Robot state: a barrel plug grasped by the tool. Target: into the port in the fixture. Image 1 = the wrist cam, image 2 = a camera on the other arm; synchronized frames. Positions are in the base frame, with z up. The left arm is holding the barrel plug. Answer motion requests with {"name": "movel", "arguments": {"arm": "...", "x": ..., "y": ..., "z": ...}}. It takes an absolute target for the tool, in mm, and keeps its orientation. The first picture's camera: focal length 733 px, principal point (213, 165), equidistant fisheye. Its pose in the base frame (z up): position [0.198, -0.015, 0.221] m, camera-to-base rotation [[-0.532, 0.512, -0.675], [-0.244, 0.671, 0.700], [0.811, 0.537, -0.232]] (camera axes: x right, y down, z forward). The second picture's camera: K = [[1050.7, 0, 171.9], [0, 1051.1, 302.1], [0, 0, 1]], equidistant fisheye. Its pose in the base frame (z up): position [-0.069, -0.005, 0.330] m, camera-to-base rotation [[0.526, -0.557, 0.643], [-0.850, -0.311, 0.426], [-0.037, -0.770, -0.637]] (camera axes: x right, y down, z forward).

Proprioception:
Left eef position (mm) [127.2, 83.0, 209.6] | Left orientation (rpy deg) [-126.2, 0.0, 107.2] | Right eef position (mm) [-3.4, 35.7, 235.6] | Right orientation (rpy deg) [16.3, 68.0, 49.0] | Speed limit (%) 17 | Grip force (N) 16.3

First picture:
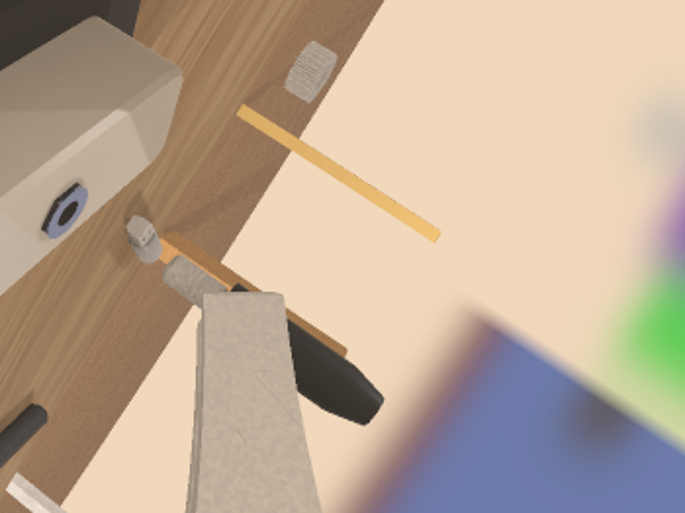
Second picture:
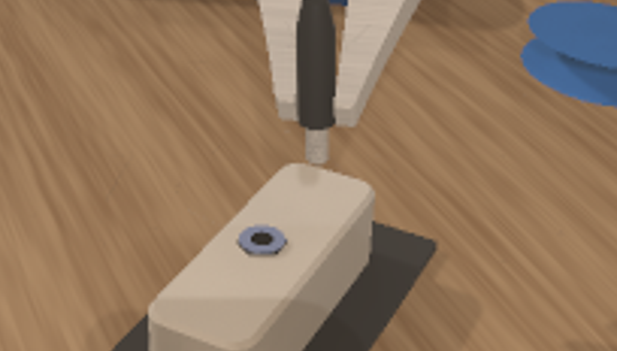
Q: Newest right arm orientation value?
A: [16.3, 68.0, 49.0]
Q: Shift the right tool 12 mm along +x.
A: {"name": "movel", "arguments": {"arm": "right", "x": 8.6, "y": 35.7, "z": 235.6}}
